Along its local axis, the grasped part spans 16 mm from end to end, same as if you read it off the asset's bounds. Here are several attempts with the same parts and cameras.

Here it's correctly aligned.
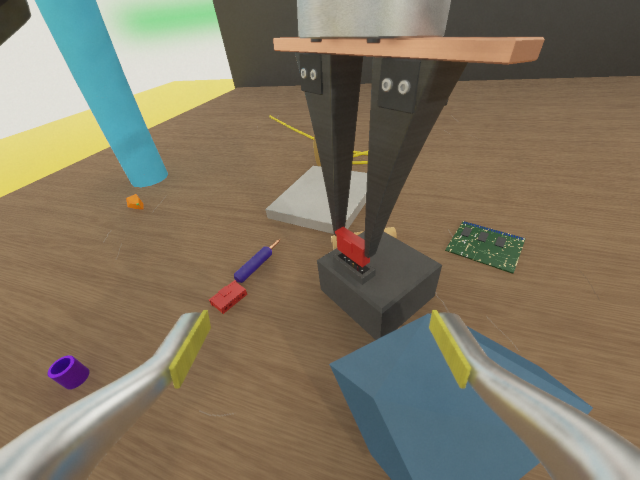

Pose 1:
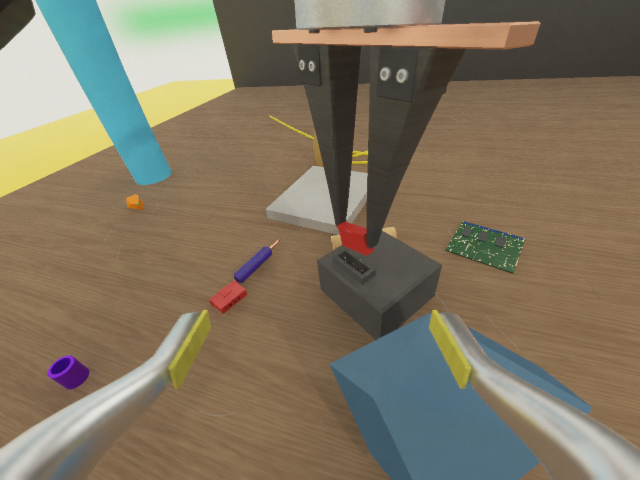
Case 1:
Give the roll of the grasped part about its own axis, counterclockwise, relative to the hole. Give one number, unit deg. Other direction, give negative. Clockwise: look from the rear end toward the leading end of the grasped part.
0

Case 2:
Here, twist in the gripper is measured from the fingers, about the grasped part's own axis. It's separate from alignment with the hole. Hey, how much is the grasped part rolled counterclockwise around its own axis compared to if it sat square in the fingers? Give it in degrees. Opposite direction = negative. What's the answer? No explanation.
0

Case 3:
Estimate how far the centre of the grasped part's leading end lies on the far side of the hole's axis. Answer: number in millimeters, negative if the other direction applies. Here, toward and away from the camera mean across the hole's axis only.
3.4

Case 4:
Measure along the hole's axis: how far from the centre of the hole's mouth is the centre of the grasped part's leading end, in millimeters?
9.2 mm

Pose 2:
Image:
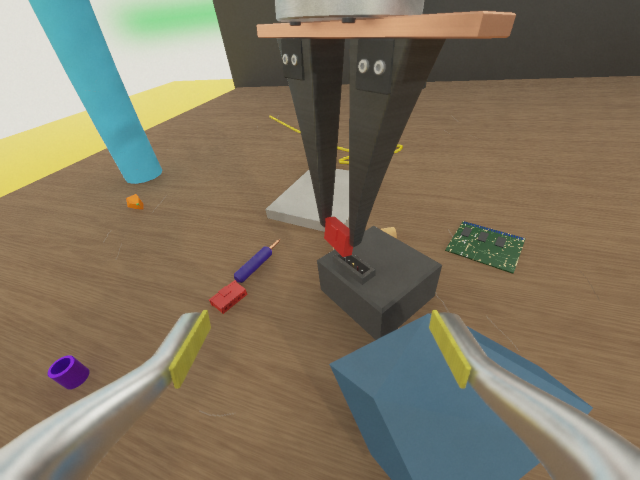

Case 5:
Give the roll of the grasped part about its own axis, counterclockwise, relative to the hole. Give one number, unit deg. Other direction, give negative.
-10

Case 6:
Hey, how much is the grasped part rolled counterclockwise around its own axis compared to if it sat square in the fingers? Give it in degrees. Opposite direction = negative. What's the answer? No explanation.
-10

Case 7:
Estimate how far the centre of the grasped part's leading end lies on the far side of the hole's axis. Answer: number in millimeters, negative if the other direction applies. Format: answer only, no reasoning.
2.1

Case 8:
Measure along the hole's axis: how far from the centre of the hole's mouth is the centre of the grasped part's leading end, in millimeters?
12.7 mm

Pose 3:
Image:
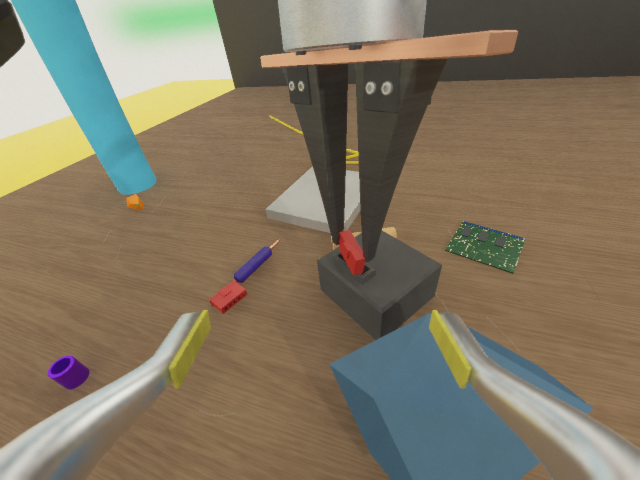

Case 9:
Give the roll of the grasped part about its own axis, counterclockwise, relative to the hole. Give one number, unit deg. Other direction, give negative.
-18

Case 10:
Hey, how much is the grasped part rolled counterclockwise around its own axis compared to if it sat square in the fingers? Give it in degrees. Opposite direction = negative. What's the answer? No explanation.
-21

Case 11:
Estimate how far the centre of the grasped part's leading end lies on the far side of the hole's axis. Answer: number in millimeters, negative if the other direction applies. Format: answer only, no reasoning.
-1.8

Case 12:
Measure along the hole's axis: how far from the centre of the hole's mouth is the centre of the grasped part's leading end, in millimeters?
3.3 mm

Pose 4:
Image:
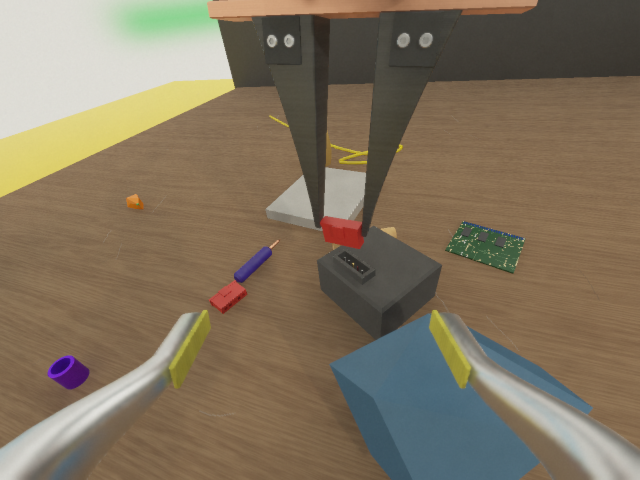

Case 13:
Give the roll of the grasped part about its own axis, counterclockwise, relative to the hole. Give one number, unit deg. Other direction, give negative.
22

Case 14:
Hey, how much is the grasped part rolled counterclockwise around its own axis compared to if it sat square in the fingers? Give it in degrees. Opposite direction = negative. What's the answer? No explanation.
-10

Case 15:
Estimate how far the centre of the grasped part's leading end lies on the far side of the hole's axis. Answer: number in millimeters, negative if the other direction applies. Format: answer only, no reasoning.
-2.4

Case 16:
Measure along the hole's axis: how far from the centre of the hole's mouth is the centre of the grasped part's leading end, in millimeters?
19.9 mm

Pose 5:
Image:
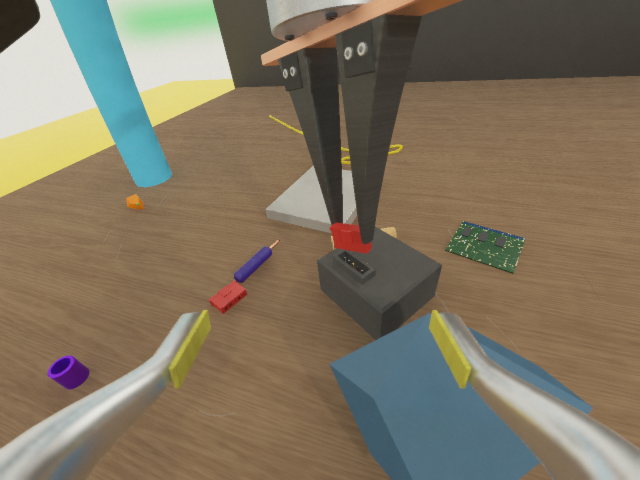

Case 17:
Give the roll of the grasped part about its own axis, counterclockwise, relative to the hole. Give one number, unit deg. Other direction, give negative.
18

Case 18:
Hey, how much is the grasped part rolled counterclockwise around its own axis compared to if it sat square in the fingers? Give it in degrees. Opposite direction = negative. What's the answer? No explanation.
18

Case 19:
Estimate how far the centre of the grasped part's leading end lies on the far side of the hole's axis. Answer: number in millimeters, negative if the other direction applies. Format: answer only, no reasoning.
-0.1

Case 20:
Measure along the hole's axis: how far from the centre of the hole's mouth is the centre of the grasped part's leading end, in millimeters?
12.5 mm

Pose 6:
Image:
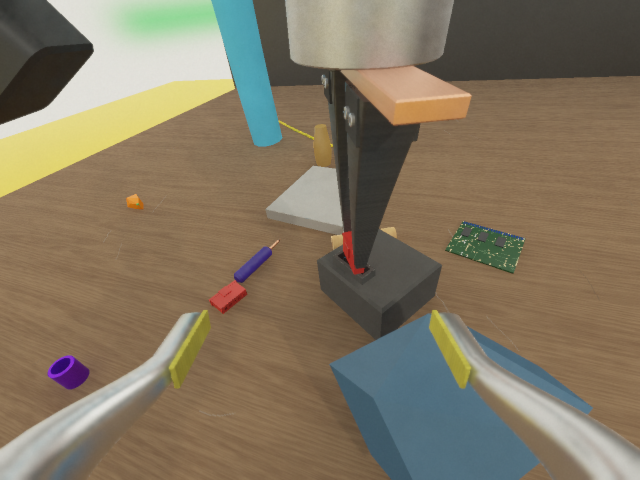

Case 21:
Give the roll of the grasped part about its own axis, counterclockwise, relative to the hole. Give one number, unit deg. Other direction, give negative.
-24

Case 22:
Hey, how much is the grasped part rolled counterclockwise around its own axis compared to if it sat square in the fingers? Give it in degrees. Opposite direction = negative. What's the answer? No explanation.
5

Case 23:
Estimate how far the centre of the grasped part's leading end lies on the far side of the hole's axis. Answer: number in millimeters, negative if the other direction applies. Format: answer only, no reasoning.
-0.1

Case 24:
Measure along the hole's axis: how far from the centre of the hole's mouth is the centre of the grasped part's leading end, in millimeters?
0.9 mm

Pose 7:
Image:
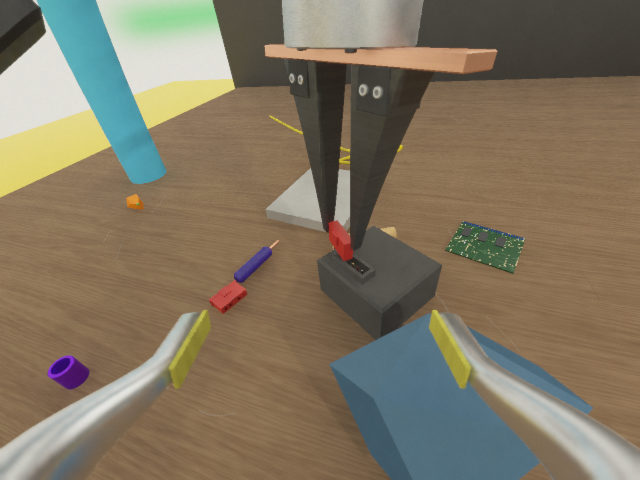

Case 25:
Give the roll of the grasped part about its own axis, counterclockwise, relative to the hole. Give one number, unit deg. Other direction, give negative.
-16

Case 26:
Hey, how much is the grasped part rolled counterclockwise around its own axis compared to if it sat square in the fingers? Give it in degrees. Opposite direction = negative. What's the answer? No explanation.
-16

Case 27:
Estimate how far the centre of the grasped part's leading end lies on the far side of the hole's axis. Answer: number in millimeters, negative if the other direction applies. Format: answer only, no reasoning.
11.4

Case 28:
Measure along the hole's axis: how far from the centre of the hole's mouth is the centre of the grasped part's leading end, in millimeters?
2.3 mm
